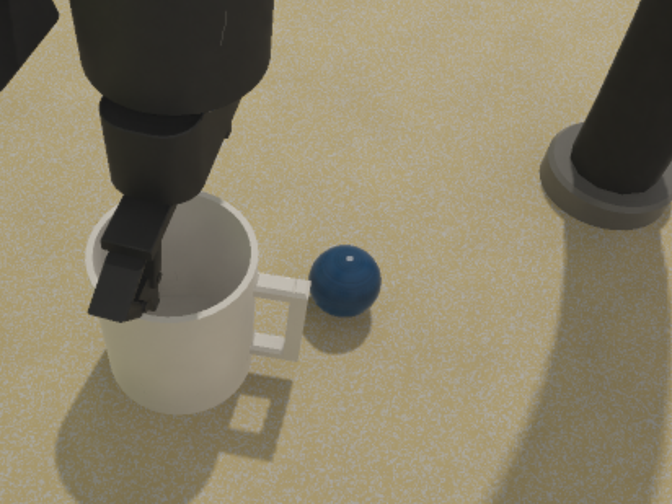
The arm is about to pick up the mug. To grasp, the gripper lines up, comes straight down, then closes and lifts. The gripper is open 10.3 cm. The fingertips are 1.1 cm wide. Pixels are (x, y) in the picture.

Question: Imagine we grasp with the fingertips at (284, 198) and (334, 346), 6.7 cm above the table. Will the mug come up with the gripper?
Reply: No.
